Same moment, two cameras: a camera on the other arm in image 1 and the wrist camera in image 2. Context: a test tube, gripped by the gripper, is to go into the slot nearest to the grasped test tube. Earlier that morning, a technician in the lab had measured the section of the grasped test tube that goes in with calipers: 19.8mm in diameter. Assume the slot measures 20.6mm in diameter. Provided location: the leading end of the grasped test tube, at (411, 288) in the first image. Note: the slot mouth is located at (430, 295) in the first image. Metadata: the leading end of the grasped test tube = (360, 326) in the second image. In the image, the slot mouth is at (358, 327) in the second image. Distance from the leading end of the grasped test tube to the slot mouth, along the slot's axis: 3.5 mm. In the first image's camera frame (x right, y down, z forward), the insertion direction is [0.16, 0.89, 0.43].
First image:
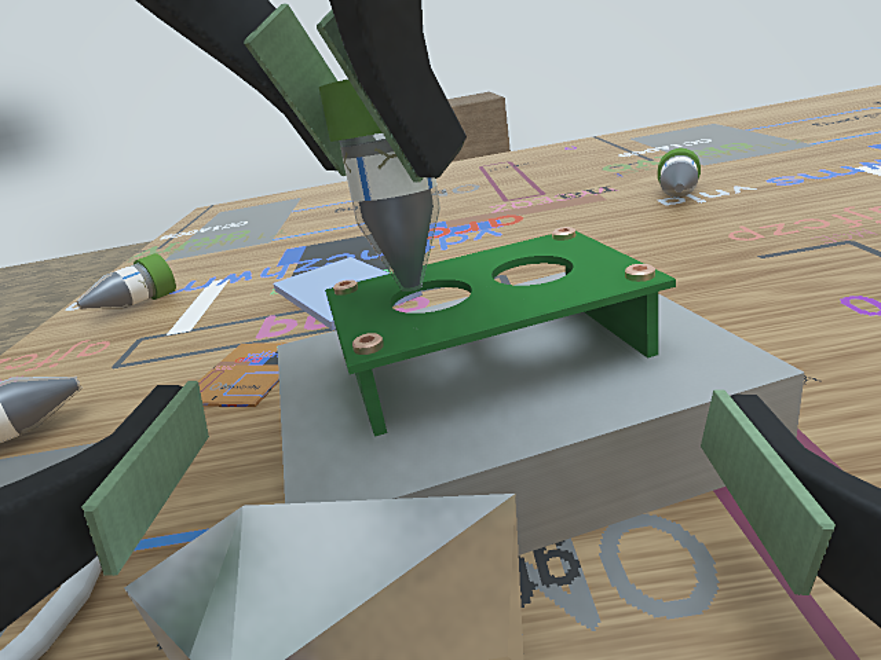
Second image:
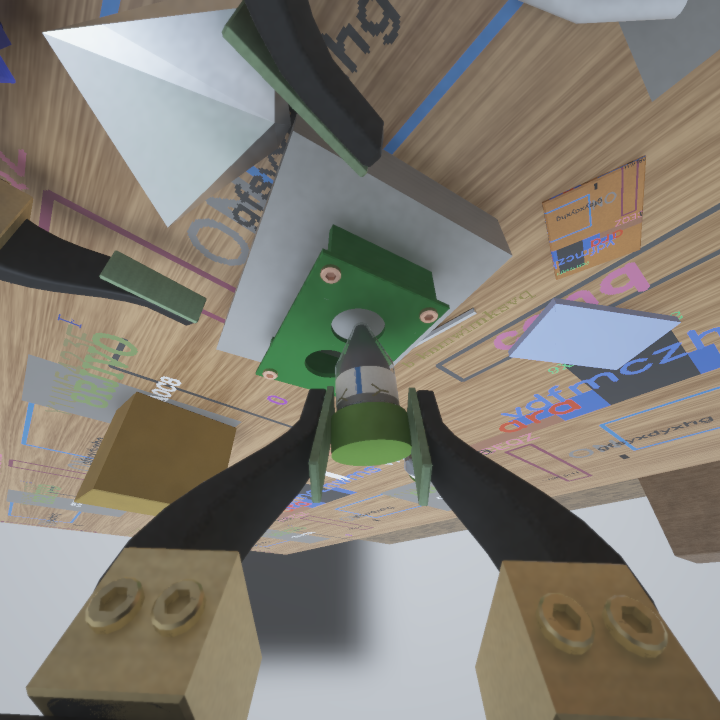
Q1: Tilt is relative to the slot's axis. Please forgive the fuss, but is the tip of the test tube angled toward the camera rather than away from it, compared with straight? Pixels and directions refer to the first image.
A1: Yes

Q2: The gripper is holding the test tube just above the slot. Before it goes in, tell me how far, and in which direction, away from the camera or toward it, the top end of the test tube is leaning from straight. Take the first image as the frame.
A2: 5 degrees, away from the camera

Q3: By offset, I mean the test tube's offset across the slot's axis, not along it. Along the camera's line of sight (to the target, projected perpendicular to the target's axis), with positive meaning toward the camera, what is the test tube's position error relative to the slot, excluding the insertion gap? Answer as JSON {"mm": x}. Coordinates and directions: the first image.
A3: {"mm": 2}

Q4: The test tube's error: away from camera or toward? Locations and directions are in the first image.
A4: Toward the camera.

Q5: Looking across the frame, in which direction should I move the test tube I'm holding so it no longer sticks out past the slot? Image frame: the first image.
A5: To the right.

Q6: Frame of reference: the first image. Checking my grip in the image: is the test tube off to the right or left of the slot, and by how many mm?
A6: Left, 4 mm
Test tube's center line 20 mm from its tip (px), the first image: (396, 205)
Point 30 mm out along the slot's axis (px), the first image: (408, 173)
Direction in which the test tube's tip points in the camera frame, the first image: [0.16, 0.92, 0.35]
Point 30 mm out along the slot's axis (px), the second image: (357, 396)
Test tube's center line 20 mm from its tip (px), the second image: (364, 373)
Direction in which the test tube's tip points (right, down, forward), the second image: [-0.07, -0.84, 0.54]
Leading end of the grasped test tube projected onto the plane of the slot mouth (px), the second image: (360, 319)
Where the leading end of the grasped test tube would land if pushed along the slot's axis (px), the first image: (414, 301)

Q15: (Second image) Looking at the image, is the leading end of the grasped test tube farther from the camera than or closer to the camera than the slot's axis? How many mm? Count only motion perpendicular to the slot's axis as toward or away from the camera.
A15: 5 mm closer
